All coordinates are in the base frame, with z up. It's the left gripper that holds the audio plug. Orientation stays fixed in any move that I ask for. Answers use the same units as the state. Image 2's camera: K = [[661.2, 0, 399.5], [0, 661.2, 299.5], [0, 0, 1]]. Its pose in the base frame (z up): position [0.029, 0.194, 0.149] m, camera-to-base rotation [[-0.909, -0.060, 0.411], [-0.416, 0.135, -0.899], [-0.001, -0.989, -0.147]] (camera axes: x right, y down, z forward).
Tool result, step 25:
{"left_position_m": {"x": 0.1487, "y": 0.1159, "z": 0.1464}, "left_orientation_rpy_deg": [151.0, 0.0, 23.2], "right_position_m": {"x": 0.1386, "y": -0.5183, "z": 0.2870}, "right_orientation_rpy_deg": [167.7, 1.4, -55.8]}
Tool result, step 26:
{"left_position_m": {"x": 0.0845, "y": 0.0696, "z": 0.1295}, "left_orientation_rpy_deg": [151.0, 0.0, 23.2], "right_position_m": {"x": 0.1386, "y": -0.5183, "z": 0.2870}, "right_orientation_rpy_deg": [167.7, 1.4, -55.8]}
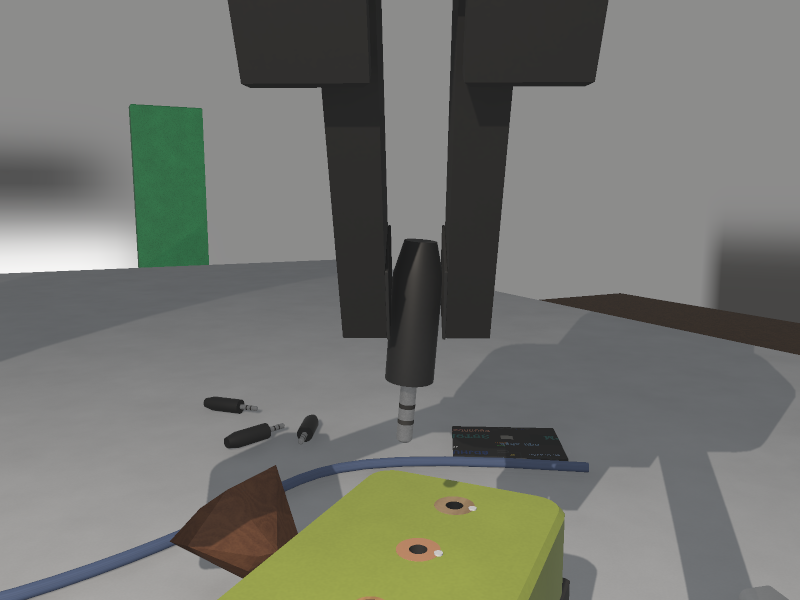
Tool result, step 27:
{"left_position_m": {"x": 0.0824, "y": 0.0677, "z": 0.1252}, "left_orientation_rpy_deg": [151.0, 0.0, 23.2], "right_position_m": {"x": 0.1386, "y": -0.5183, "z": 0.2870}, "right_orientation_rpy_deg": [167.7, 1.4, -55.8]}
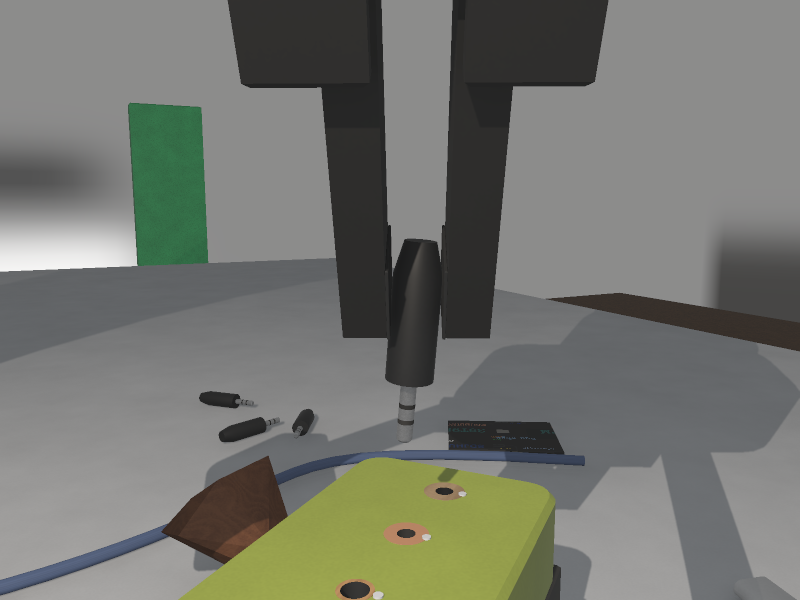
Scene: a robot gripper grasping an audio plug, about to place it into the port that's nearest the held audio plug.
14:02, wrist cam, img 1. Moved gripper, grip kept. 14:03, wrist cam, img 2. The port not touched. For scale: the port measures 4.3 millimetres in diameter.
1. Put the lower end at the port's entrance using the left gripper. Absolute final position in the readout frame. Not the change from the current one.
{"x": 0.0826, "y": 0.0661, "z": 0.1028}
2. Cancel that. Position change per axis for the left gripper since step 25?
{"x": -0.0663, "y": -0.0482, "z": -0.0212}
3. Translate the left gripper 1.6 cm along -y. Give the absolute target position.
{"x": 0.0824, "y": 0.0517, "z": 0.1252}
